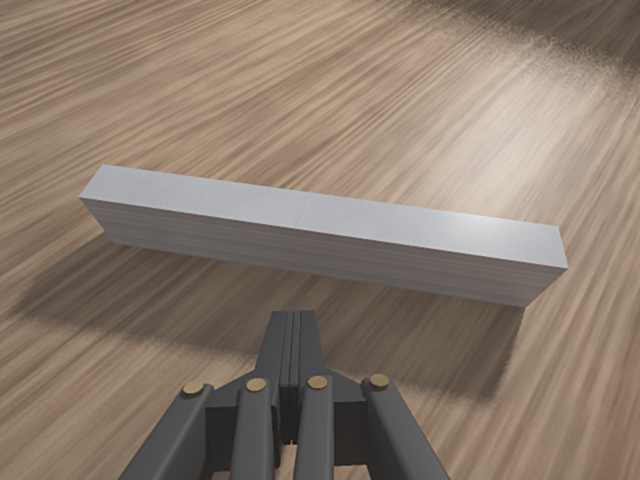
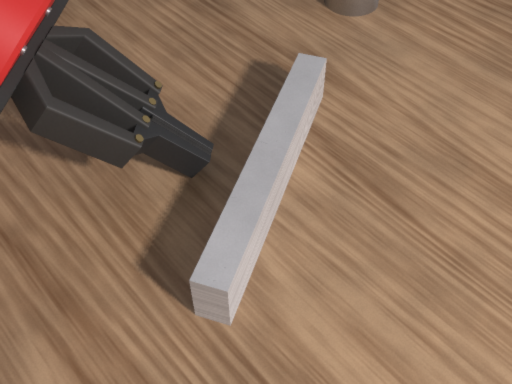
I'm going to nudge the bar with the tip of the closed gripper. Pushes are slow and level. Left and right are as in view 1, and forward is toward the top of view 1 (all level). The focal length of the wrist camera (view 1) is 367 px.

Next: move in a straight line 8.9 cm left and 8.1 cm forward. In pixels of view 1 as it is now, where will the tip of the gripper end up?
(120, 175)

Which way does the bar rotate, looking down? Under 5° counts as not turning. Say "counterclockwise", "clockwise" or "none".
clockwise
